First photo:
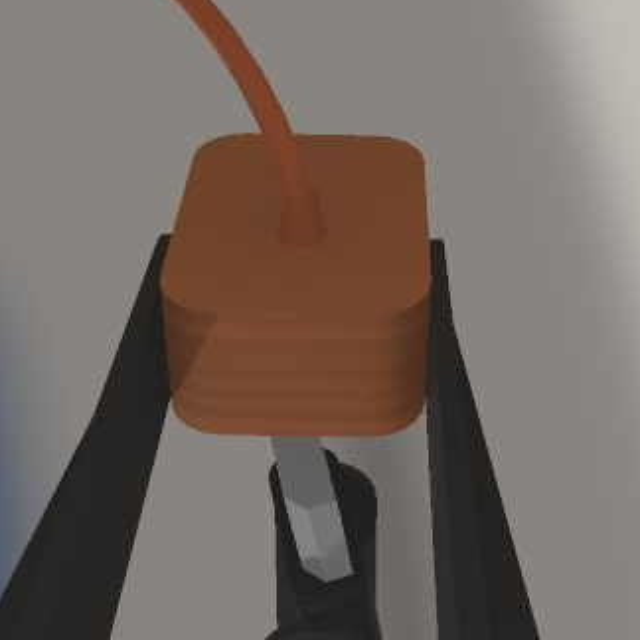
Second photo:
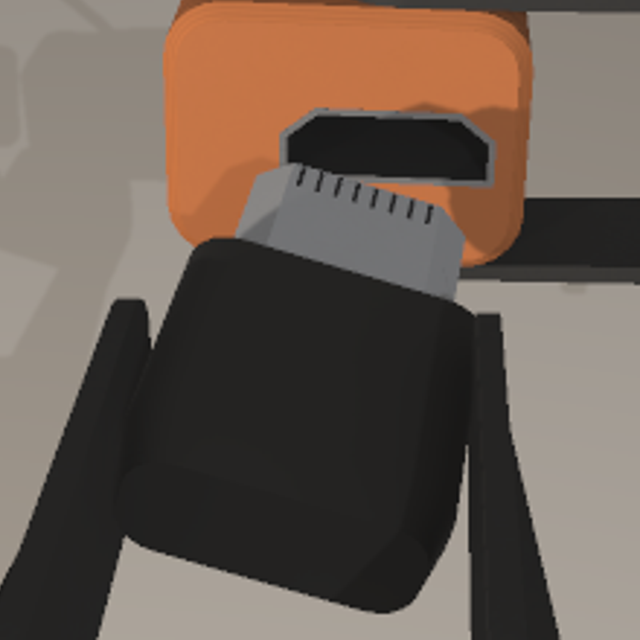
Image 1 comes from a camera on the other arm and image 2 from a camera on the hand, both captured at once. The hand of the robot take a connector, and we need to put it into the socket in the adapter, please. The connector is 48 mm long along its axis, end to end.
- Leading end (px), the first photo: [297, 446]
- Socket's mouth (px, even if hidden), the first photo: [303, 360]
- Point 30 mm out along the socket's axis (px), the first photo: [306, 513]
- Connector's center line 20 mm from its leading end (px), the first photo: [317, 529]
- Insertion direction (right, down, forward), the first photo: [0.03, -0.86, -0.51]
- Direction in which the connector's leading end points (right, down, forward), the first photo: [-0.11, -0.79, -0.60]
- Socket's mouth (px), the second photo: [387, 147]
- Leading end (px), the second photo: [360, 209]
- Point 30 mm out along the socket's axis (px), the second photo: [378, 274]
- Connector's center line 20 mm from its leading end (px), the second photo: [328, 327]
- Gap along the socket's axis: 19 mm
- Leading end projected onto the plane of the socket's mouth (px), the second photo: [367, 136]
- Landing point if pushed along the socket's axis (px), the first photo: [295, 348]
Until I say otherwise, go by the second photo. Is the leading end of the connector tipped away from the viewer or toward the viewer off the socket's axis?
Toward
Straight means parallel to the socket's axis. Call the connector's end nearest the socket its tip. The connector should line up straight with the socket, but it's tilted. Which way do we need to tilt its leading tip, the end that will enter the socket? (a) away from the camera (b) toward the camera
a
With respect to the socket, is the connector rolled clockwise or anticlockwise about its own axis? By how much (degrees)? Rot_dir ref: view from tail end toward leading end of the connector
Clockwise, 14°
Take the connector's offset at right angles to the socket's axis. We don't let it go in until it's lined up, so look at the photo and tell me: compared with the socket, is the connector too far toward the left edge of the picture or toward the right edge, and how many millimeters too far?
Toward the left edge, 2 mm
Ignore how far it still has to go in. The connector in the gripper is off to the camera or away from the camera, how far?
To the camera, 1 mm.
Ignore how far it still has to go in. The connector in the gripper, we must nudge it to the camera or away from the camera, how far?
Away from the camera, 1 mm.
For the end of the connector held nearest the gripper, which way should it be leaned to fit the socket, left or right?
right
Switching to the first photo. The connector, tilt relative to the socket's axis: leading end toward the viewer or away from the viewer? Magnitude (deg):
Toward, 6°
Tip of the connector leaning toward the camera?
Yes
